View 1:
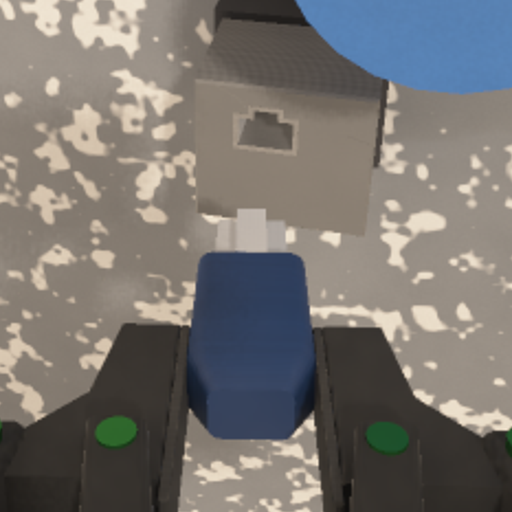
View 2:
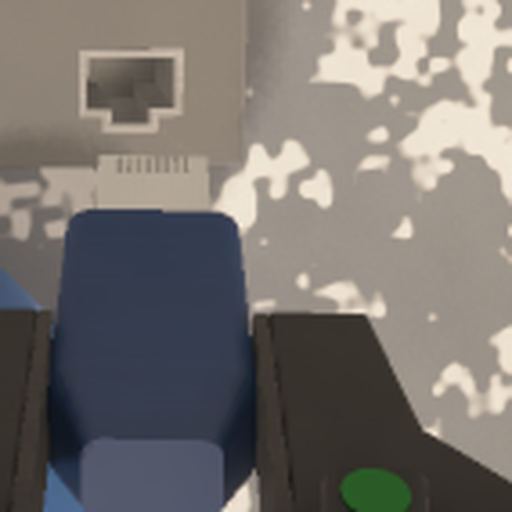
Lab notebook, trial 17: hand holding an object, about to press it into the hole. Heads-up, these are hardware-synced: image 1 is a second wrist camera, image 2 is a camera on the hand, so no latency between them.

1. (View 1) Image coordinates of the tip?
[251, 236]
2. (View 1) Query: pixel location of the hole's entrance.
[265, 134]
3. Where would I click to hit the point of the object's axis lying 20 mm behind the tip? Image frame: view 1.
[251, 299]
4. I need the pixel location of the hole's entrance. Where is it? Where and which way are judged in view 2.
[131, 83]
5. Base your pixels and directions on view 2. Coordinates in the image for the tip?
[152, 182]
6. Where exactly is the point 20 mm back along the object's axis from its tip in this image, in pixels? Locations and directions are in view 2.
[152, 288]
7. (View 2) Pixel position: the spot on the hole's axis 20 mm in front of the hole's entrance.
[157, 121]
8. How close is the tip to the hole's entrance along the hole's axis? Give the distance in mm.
36.1 mm
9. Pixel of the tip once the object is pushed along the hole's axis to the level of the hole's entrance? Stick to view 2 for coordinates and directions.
[107, 101]
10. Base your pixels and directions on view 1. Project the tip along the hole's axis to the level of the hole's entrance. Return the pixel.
[280, 126]
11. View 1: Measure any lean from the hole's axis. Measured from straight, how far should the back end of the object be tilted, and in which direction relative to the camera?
14°, away from the camera
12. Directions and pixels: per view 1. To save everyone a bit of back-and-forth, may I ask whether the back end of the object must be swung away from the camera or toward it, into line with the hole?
Away
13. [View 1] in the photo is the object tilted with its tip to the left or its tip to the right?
left
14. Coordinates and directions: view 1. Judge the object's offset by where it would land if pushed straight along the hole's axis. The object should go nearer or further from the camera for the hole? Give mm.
Further, 3.1 mm.
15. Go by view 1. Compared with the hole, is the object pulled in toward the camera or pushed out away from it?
Pulled in
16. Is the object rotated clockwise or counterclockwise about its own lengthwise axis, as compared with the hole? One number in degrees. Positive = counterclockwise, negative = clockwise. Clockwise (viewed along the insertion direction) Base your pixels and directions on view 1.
2
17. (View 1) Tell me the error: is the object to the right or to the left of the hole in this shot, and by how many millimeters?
To the right, 2.7 millimeters
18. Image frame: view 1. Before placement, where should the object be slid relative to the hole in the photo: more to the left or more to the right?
It should be slid more to the left.
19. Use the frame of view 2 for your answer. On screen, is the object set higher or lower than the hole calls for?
lower
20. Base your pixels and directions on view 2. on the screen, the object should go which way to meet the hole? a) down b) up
b
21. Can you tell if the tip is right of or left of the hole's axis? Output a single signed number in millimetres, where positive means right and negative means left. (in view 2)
-3.3
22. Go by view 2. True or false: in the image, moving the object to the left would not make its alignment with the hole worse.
False
